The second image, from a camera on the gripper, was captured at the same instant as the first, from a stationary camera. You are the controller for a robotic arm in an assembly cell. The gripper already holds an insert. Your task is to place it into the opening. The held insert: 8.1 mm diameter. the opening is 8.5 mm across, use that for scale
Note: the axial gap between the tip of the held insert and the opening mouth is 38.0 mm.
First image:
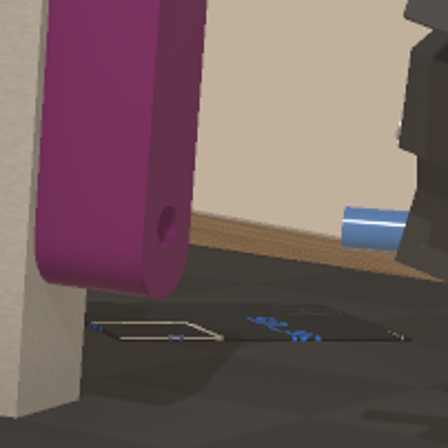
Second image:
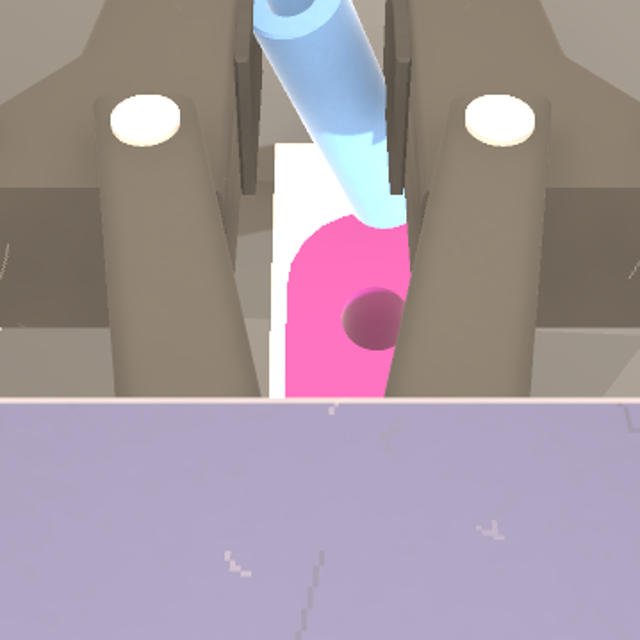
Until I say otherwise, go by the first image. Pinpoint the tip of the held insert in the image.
(344, 227)
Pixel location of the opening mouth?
(167, 225)
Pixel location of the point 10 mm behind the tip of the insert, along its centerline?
(395, 231)
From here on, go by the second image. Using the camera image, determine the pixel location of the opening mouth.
(375, 318)
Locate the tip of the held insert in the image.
(388, 191)
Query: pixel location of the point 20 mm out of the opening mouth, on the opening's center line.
(382, 241)
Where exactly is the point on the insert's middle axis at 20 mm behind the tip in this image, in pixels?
(332, 78)
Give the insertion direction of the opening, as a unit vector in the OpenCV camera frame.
[0.00, 0.58, 0.82]
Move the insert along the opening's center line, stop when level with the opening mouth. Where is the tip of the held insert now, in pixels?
(374, 349)
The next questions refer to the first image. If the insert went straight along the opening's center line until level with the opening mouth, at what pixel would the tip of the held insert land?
(169, 204)
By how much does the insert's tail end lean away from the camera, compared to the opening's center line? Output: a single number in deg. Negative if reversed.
16
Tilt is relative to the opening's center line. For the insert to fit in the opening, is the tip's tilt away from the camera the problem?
No
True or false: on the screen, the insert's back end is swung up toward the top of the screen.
True
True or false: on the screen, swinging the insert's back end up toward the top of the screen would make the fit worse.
True
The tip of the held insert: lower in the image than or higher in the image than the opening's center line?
Higher
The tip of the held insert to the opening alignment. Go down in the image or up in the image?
Down
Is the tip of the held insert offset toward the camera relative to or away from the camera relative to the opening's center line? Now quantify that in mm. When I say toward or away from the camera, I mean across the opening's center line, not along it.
0.3 mm toward
